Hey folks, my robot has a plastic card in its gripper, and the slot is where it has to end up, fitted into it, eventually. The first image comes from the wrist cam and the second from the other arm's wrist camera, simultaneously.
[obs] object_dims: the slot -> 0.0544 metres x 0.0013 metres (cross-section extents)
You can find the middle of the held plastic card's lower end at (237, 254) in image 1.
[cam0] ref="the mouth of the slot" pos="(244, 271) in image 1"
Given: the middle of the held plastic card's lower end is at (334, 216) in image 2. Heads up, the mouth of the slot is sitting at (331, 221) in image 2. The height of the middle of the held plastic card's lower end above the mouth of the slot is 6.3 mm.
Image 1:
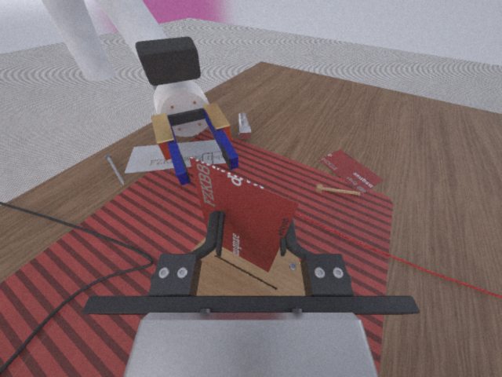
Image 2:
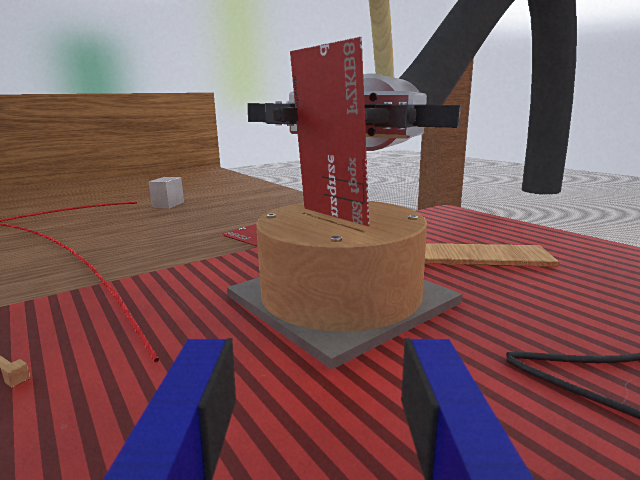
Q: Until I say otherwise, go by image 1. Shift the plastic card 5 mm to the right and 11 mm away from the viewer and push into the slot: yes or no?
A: No. That move goes the wrong way. Tilt the plastic card's tail end 3° to the left and 2° toward the viewer, pivoting on its tip. Shift the plastic card 5 mm to the right and 11 mm toward the viewer. Then push it straight in.
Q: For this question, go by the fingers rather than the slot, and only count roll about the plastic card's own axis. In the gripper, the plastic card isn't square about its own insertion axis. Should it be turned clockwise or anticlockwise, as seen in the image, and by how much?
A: anticlockwise, 28°
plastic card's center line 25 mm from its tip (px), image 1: (237, 240)
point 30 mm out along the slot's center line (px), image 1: (244, 258)
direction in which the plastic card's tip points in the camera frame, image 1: [-0.06, 0.66, 0.75]
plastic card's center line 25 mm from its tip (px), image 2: (330, 171)
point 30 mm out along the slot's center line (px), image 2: (331, 169)
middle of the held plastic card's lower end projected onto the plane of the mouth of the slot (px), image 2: (334, 227)
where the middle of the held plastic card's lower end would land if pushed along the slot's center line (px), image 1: (237, 257)
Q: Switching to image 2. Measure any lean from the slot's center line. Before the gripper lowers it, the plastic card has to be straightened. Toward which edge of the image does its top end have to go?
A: Right
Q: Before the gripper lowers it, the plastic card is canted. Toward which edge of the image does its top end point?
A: Left
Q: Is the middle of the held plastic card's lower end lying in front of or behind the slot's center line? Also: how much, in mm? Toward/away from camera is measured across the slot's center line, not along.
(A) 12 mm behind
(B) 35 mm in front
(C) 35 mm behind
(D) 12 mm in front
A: D
